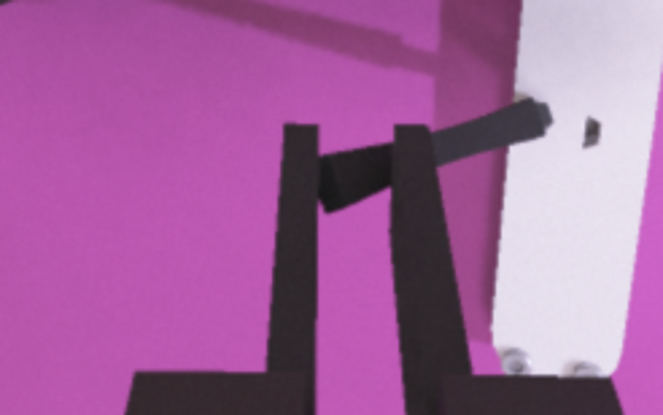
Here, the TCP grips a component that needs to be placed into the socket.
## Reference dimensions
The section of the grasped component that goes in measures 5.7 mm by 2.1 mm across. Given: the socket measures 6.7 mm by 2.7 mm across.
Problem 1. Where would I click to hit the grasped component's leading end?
(546, 114)
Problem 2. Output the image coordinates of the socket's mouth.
(591, 133)
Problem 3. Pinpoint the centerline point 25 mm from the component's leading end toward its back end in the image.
(483, 134)
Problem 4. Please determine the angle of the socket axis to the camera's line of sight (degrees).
22
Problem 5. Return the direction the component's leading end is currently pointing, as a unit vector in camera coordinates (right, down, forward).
[0.59, -0.08, 0.81]
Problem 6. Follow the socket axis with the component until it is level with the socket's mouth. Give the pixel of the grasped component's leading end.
(547, 108)
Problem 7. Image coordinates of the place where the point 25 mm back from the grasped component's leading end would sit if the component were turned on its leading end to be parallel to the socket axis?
(532, 169)
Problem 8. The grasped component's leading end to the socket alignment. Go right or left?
Right
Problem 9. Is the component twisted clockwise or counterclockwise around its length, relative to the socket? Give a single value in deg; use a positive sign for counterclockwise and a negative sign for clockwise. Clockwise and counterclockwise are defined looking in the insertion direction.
30
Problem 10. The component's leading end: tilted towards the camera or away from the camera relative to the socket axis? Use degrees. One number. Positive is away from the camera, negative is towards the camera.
9
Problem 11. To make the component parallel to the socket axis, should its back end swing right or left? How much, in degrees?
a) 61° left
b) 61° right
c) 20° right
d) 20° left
c
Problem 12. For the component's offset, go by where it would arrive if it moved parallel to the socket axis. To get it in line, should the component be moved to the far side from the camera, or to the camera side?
To the far side from the camera, 3.1 mm.
